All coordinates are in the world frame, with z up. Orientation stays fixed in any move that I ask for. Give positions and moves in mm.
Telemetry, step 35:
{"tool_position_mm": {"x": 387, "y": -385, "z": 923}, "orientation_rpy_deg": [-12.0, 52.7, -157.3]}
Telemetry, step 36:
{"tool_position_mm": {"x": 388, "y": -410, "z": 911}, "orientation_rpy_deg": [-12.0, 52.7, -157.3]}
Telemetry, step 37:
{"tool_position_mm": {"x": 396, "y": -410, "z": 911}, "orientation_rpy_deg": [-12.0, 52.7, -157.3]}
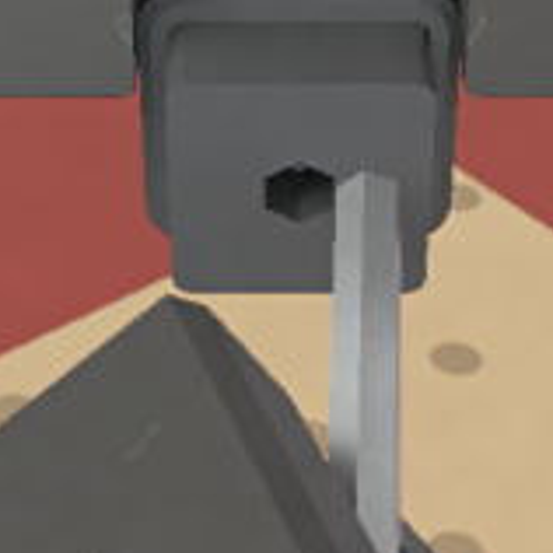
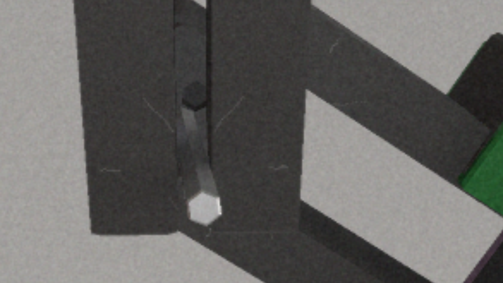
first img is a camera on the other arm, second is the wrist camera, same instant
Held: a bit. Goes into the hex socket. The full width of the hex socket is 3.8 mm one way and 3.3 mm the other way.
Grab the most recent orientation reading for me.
[-12.0, 52.7, -157.3]
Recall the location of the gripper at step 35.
{"x": 387, "y": -385, "z": 923}
